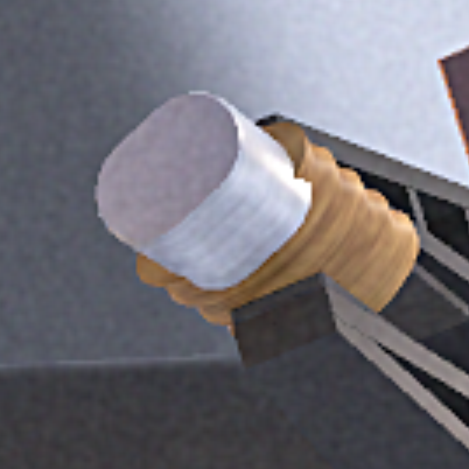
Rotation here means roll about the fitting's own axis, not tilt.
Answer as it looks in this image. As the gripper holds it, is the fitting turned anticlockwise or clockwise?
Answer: anticlockwise

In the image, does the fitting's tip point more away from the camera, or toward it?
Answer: toward

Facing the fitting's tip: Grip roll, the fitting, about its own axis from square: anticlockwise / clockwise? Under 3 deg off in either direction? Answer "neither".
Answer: anticlockwise
